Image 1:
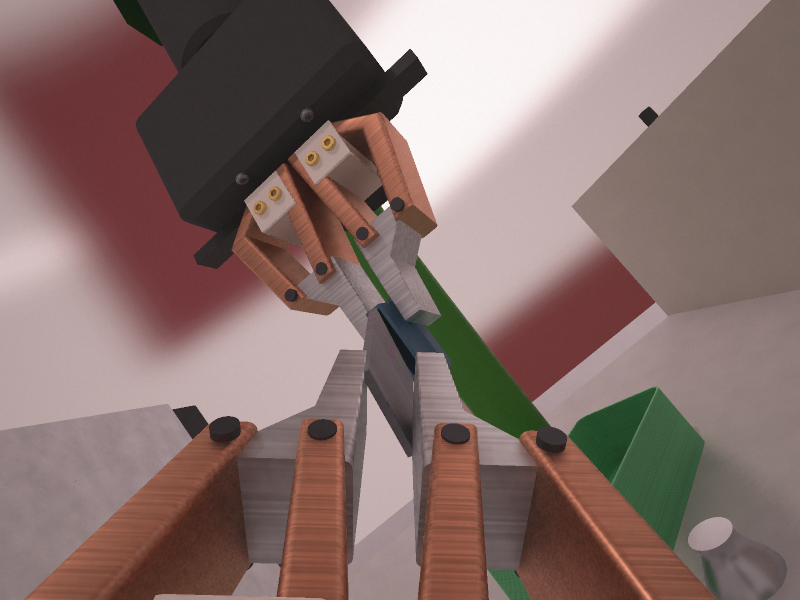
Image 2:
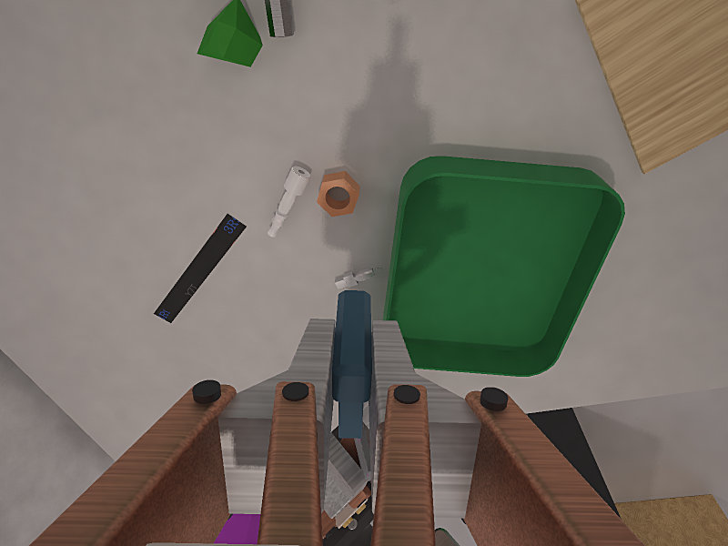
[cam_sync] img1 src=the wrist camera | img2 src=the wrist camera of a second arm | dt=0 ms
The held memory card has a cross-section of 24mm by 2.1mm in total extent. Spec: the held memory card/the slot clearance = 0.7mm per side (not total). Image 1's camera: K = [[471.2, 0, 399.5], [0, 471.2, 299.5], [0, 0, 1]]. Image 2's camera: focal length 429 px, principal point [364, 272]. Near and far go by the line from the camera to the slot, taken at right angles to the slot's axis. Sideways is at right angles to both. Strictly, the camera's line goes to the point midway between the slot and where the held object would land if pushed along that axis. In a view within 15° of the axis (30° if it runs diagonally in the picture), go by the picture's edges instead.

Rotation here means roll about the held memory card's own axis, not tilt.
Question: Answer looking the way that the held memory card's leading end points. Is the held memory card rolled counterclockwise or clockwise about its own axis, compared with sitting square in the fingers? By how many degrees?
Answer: 26.8° counterclockwise
